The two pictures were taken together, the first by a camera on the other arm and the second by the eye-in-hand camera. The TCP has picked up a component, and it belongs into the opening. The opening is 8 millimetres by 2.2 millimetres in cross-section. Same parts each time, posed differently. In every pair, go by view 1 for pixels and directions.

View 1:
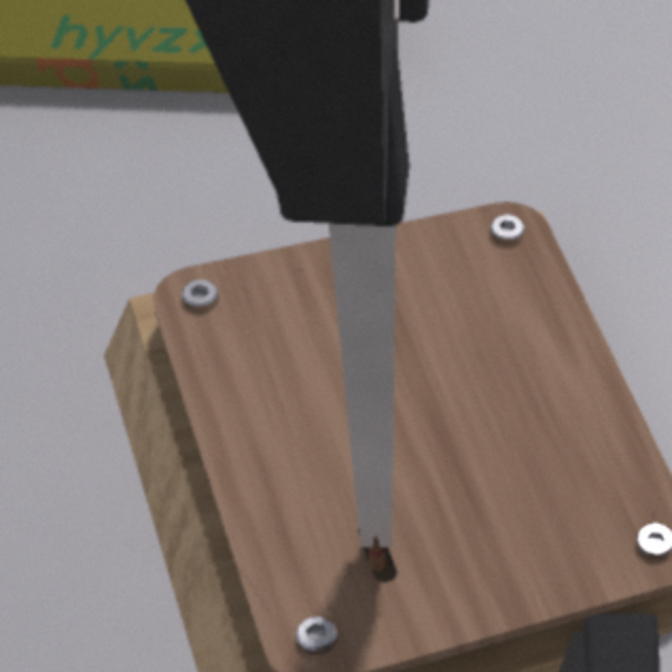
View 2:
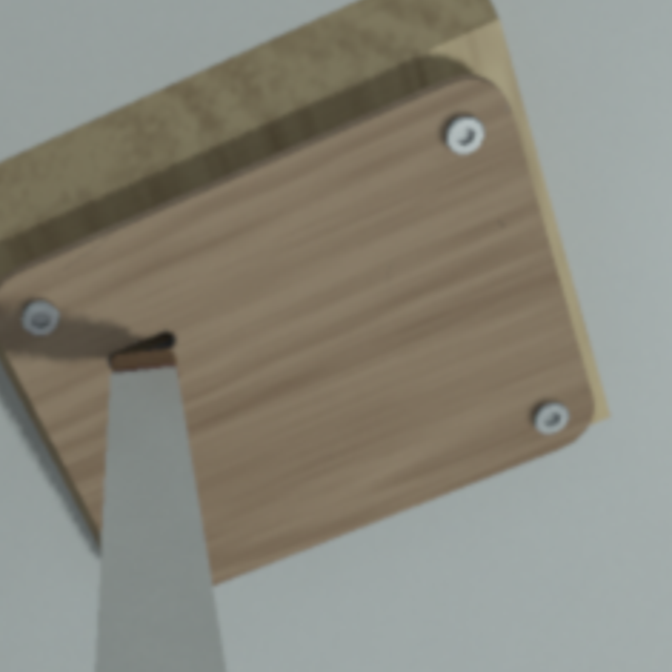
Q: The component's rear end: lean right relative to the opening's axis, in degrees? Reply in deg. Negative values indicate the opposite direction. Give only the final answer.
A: 1
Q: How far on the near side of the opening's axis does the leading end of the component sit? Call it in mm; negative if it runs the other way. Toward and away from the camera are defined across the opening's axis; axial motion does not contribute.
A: 0.0
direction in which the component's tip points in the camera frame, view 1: [-0.13, 0.47, 0.87]

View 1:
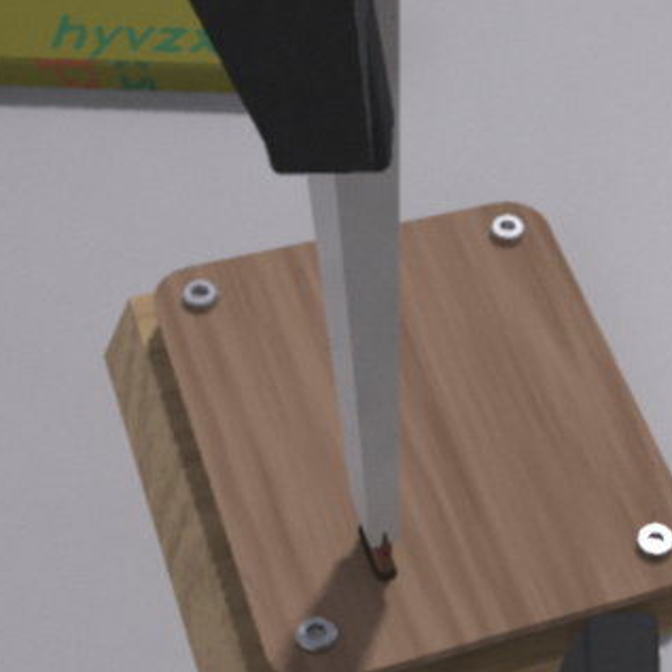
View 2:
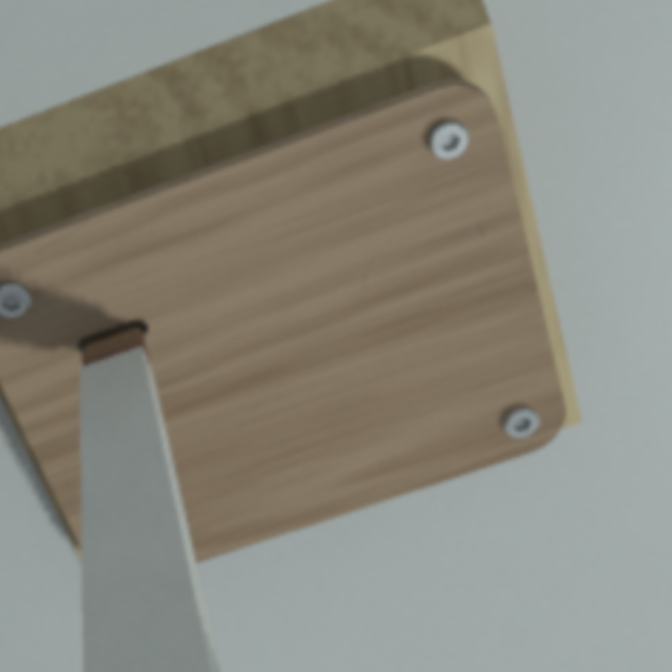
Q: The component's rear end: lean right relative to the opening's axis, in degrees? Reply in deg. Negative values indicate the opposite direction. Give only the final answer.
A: 0
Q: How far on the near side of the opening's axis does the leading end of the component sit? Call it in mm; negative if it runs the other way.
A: 0.1
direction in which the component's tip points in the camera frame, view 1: [-0.10, 0.54, 0.84]

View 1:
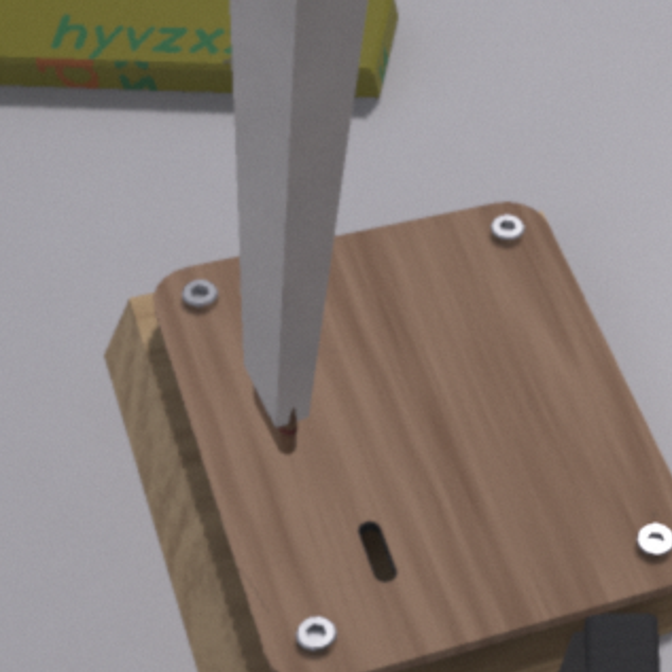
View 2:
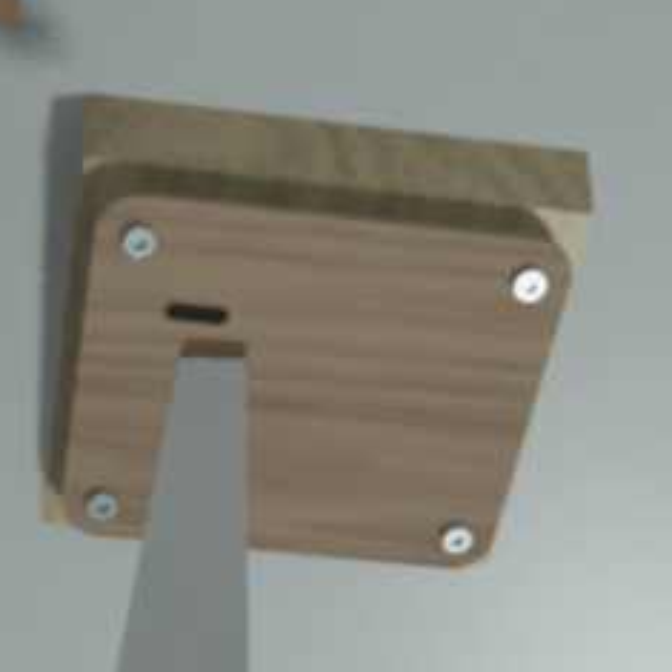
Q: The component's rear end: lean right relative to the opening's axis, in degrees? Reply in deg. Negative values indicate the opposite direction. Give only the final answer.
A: 6
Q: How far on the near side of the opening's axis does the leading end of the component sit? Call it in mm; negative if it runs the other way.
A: 2.6
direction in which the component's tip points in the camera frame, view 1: [-0.23, 0.47, 0.85]

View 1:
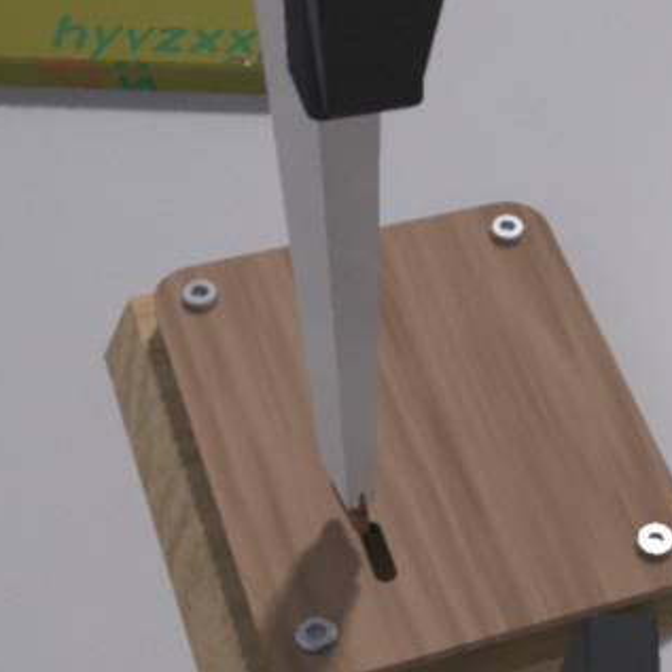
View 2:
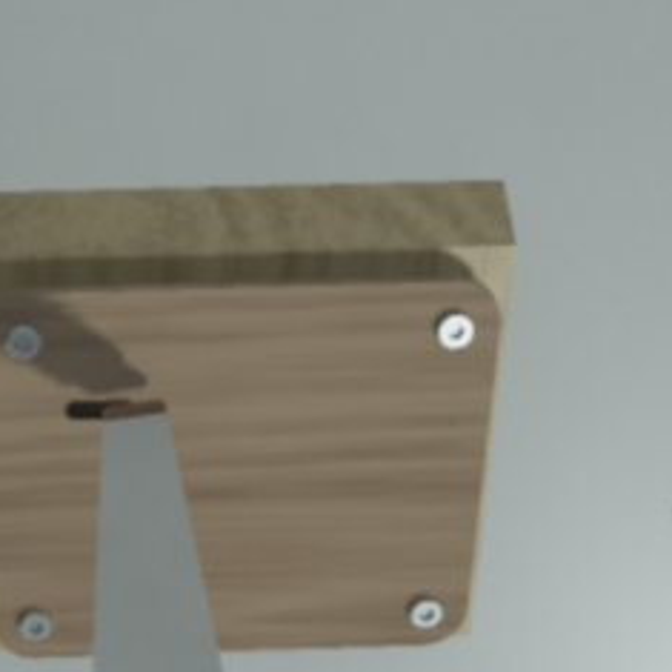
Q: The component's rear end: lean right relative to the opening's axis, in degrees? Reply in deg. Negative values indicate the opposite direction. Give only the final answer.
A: 1
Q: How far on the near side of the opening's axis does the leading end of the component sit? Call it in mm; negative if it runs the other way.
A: -3.5
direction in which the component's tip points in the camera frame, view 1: [-0.12, 0.53, 0.84]
